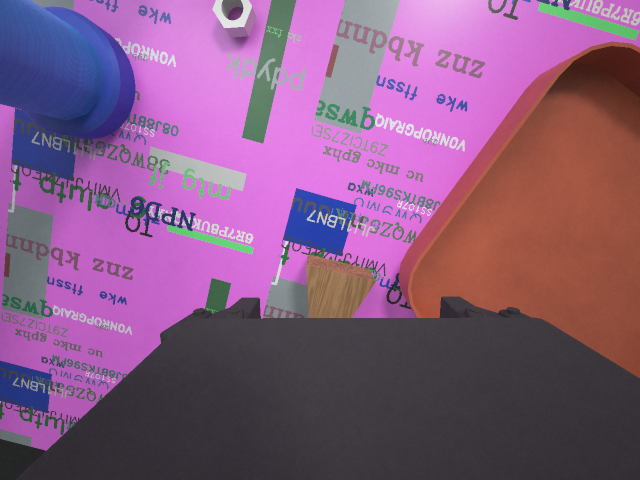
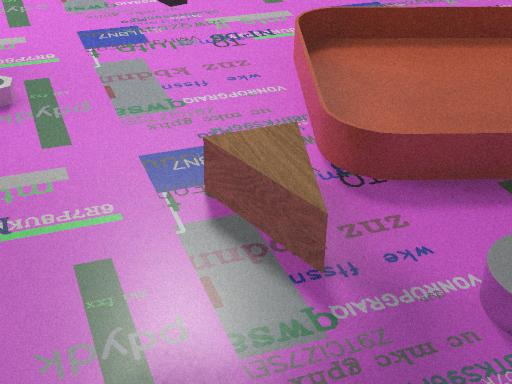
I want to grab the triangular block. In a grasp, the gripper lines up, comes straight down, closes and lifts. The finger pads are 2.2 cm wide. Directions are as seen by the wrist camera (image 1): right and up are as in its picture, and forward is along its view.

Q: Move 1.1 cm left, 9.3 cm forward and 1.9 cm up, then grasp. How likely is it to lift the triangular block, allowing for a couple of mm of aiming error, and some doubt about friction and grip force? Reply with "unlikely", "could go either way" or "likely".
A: could go either way

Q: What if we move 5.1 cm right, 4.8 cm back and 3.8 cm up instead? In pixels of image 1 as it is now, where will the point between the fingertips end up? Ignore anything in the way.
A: [520, 243]

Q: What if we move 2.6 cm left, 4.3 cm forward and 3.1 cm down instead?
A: [303, 347]

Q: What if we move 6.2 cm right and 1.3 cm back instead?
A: [489, 325]

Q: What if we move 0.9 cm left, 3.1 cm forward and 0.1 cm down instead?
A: [328, 305]
